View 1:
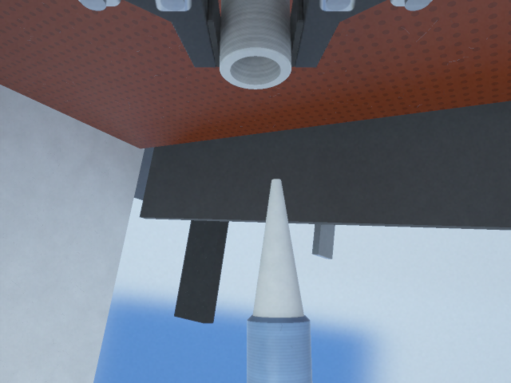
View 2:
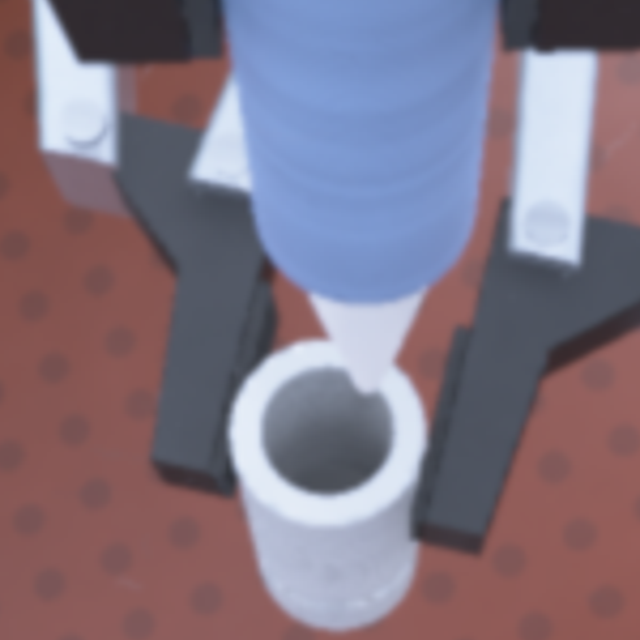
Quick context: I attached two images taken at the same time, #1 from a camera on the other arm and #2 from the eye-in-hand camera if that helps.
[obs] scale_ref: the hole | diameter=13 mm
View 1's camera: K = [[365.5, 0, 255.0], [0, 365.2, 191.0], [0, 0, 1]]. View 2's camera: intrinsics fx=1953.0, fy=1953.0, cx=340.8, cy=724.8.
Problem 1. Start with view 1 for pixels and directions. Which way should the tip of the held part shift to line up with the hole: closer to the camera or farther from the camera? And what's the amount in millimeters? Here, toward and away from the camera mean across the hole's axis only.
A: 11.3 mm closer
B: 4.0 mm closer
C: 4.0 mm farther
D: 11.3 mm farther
B
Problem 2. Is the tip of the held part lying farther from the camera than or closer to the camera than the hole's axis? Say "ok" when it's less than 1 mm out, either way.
farther
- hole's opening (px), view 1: (255, 71)
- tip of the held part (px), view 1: (276, 180)
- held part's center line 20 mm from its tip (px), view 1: (277, 262)
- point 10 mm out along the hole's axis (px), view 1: (255, 107)
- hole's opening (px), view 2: (327, 430)
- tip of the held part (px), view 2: (368, 378)
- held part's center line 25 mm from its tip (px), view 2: (365, 250)
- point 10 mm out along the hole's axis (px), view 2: (324, 394)
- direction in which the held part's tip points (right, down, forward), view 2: [0.02, 0.17, 0.98]
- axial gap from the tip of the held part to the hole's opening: 27.8 mm
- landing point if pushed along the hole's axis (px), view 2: (370, 481)
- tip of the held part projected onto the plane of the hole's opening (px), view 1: (274, 79)
